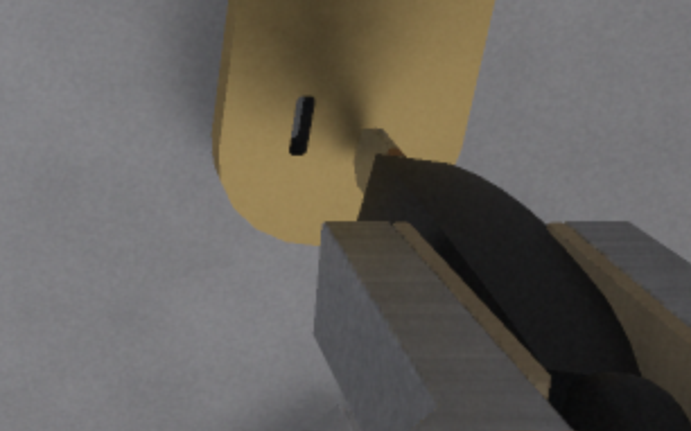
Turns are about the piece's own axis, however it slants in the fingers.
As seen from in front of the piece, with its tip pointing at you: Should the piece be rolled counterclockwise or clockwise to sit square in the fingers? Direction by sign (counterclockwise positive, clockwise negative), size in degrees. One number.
-9
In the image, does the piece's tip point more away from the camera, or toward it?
away
